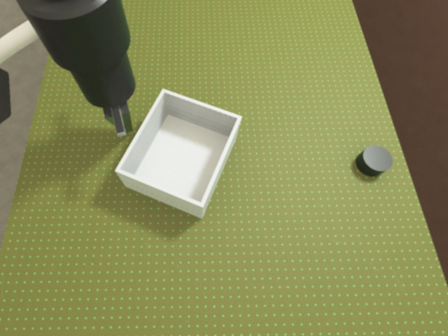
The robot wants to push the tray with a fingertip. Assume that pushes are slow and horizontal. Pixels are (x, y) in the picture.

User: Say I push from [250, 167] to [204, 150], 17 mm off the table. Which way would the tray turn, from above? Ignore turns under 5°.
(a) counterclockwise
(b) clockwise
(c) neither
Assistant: a
